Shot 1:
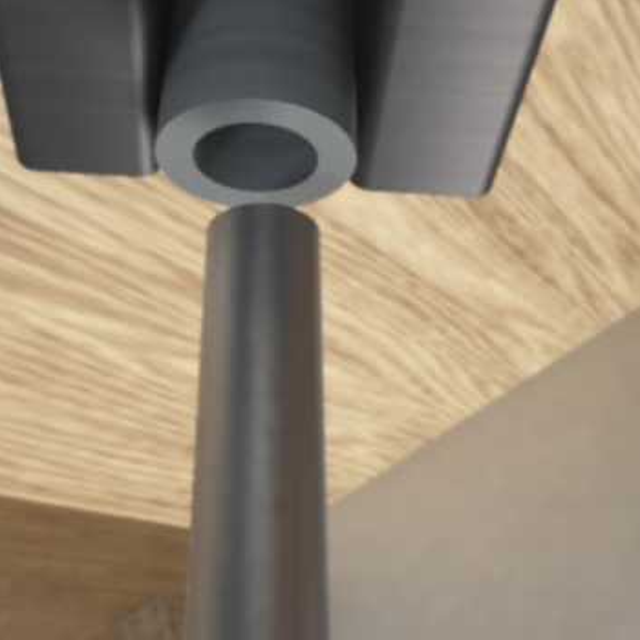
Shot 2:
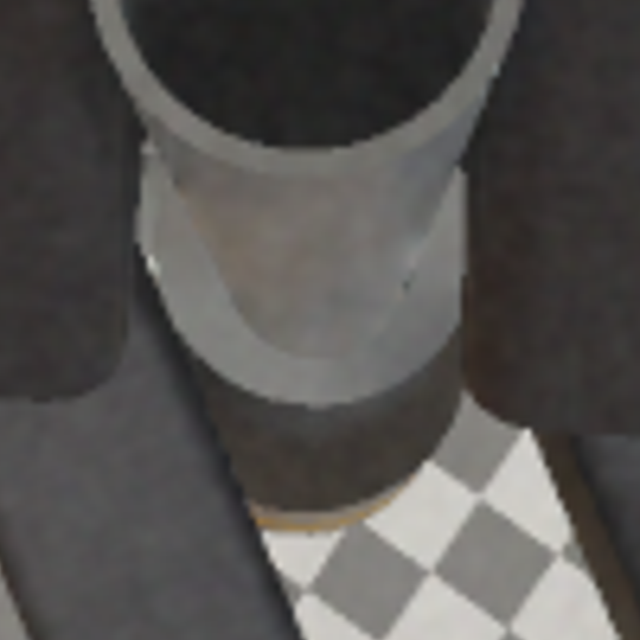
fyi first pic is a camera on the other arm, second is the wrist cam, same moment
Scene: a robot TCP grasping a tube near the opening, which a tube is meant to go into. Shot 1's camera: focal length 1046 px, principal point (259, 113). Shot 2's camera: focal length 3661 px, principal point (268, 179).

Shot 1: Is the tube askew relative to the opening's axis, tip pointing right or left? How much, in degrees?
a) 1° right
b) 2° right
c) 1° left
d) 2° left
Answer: d
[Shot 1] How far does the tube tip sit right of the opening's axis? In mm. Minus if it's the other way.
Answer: 1.0
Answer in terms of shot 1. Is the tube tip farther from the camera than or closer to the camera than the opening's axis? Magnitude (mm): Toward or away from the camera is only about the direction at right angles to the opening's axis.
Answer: 2.1 mm closer
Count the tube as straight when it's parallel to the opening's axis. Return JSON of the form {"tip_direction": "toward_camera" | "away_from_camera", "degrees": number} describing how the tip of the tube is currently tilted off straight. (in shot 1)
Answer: {"tip_direction": "away_from_camera", "degrees": 2}
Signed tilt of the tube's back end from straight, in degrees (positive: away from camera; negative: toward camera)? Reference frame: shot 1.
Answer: -2°
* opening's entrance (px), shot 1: (255, 158)
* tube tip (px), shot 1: (263, 234)
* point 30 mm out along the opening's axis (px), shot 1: (233, 525)
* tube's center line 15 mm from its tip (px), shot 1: (260, 418)
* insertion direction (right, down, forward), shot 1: [0.05, -0.81, 0.58]
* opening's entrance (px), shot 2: (316, 242)
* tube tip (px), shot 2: (316, 269)
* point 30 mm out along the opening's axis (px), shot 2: (323, 165)
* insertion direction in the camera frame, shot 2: [0.00, 0.13, 0.99]
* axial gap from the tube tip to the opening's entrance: 8.4 mm
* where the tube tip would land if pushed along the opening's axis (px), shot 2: (314, 286)
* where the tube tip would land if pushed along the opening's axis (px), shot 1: (268, 145)
